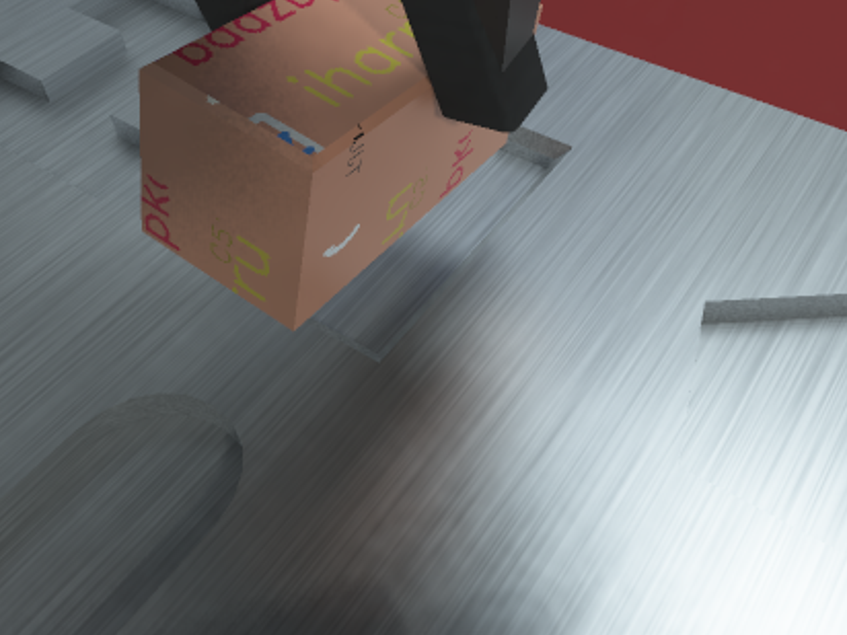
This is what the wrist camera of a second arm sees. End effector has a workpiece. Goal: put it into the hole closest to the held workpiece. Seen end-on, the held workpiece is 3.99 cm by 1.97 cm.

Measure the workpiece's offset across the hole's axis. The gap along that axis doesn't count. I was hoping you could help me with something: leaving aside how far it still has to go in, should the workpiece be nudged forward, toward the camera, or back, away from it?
back

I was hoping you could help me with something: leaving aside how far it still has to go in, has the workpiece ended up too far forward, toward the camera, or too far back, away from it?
forward

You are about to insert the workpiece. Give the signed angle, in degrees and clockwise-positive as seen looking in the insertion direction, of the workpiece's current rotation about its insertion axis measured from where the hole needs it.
-2°

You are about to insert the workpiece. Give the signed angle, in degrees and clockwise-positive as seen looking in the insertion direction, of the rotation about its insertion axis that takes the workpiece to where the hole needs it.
+2°

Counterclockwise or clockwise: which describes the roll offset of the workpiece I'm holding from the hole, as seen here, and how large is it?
Counterclockwise, 2°.

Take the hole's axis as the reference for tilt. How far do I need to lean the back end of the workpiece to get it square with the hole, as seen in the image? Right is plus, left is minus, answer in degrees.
-13°

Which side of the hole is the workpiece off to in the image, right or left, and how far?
Left, 8 mm

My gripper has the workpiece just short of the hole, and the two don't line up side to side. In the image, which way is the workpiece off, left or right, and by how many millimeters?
Left, 8 mm
